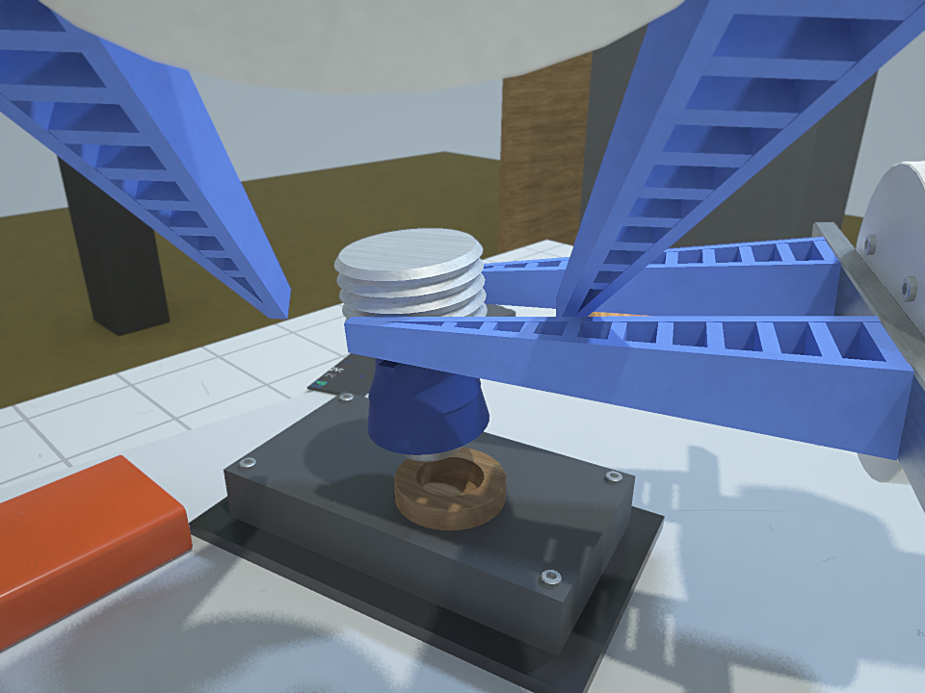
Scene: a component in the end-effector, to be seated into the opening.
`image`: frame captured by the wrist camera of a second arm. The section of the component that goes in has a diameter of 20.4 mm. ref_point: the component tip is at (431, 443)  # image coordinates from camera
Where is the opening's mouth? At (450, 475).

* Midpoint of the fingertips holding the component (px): (382, 306)
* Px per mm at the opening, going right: 3.3
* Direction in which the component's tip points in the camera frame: [0.08, 0.90, 0.42]
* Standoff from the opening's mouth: 10.3 mm
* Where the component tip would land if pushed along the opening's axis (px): (431, 472)

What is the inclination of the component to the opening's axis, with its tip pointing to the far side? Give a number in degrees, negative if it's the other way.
1

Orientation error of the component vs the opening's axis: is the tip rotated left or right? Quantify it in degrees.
5° right

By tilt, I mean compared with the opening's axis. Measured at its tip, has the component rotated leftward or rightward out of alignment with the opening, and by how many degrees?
Rightward, 5°

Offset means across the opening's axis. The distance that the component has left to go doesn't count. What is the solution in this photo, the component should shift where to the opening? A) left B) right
B

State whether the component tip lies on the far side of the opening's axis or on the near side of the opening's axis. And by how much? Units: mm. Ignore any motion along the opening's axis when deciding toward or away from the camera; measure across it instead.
2.0 mm to the far side

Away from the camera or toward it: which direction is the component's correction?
Toward the camera.
